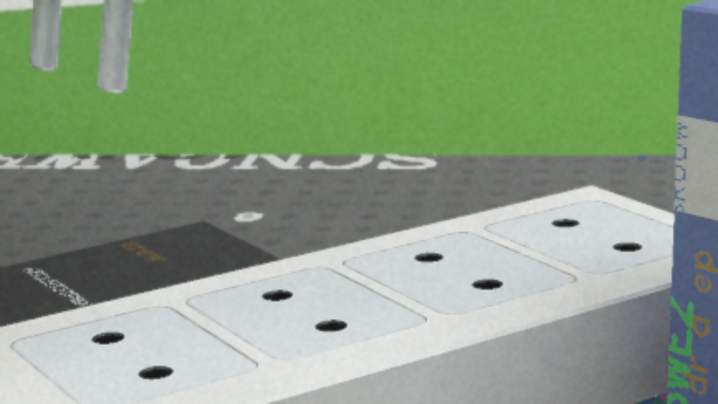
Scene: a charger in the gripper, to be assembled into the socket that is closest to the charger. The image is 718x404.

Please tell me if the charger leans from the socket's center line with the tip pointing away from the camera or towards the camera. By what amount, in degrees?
Towards, 4.2°
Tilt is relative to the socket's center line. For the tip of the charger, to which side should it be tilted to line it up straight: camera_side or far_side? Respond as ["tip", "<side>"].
["tip", "far_side"]
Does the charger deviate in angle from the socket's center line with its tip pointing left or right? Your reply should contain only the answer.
Left
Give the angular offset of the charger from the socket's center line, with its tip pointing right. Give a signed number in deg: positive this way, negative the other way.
-11.0
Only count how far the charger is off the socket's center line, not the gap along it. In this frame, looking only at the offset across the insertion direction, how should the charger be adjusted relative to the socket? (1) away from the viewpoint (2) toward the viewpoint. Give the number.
2
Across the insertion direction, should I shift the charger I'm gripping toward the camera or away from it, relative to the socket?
I should shift it toward the camera.
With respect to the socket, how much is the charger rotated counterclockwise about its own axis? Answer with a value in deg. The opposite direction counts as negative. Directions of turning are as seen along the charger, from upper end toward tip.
10.9
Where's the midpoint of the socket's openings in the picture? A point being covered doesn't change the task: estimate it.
(131, 354)
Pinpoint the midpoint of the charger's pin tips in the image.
(76, 79)
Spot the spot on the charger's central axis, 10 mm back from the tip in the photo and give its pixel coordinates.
(81, 13)
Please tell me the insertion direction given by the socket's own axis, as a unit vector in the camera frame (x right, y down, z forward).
[0.04, 0.90, 0.43]
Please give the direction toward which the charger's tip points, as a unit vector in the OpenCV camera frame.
[-0.14, 0.93, 0.33]
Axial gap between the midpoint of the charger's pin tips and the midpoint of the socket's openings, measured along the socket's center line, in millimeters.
44.6 mm
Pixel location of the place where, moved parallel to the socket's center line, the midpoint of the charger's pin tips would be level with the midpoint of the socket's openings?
(110, 344)
